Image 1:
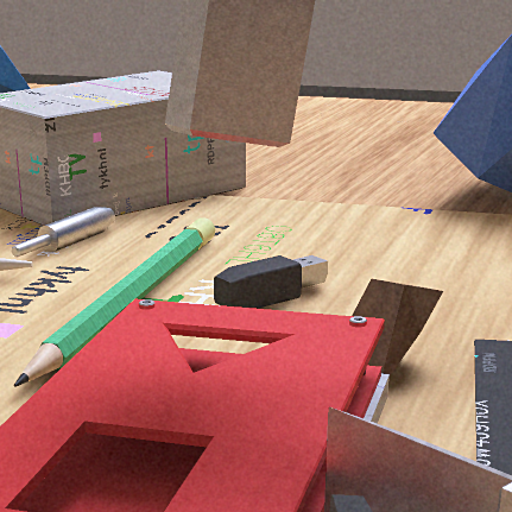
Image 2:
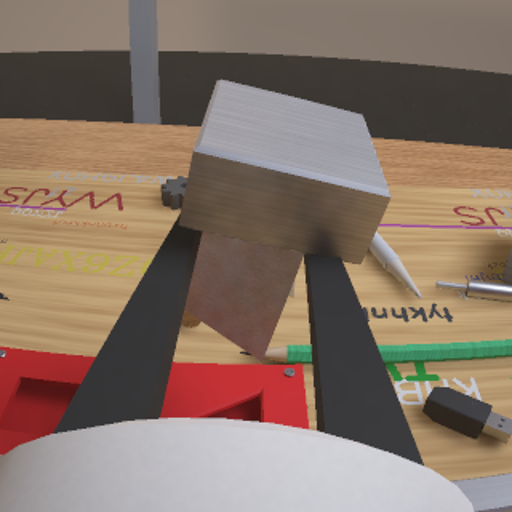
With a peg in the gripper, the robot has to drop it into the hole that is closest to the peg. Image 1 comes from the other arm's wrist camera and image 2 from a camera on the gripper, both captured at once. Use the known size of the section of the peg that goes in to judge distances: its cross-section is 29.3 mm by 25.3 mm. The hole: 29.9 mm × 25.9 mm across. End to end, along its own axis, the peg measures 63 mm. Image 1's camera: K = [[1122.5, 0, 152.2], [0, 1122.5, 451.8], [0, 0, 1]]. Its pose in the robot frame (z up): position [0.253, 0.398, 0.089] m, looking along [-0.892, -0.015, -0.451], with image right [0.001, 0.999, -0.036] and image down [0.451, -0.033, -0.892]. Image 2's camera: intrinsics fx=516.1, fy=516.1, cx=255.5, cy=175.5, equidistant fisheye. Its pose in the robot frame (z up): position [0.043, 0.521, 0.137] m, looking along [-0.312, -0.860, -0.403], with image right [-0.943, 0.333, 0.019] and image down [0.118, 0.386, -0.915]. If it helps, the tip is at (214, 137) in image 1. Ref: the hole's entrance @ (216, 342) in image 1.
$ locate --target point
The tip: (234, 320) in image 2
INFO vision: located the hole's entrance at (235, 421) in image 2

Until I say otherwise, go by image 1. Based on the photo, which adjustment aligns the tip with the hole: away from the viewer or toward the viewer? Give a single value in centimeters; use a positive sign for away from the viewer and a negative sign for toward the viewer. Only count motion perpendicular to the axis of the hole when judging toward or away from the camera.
0.02
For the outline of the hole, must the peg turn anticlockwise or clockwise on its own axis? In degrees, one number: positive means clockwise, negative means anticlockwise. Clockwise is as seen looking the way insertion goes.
-2
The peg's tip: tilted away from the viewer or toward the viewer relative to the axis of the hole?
toward
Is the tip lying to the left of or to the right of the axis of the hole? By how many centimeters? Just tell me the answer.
0.01 cm right
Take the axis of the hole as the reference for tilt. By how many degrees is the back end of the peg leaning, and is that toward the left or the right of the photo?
10°, toward the right.
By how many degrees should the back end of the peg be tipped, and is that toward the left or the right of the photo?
10°, toward the left.
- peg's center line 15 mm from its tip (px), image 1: (225, 64)
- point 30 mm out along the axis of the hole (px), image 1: (214, 215)
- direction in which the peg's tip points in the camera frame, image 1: [-0.14, 0.95, 0.29]
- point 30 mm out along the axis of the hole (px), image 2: (235, 361)
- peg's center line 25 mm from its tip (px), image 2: (254, 255)
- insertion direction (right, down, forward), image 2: [-0.02, 0.92, 0.40]
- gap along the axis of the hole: 4.69 cm
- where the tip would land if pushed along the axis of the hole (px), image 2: (235, 421)
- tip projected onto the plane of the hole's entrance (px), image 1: (216, 342)
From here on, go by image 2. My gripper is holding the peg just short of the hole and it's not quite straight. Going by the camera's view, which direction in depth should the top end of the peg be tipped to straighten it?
Away from the camera
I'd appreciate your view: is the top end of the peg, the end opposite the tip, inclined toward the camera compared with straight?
Yes
